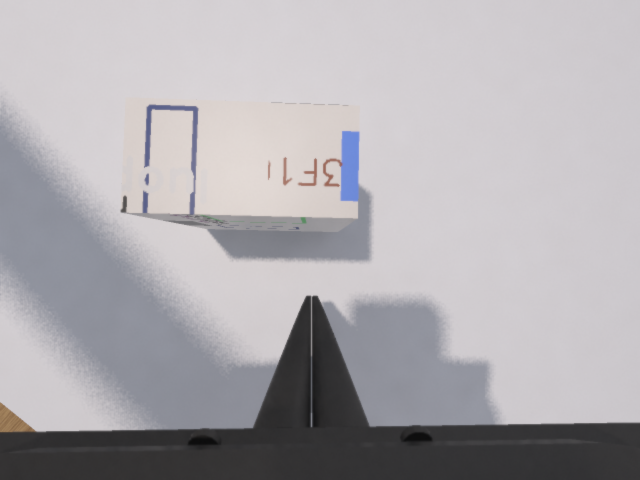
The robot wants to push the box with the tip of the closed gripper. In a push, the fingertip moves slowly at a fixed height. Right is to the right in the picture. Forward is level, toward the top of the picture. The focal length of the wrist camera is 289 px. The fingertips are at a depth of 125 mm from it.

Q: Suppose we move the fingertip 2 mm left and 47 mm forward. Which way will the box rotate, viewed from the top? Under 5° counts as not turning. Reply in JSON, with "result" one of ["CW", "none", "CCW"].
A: {"result": "CCW"}

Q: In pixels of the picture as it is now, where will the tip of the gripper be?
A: (306, 192)

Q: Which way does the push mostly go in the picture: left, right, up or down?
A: up

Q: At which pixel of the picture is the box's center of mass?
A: (262, 184)

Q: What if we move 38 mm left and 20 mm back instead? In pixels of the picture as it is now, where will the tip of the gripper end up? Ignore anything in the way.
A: (222, 348)

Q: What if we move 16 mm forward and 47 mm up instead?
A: (311, 271)

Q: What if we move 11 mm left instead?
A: (287, 299)
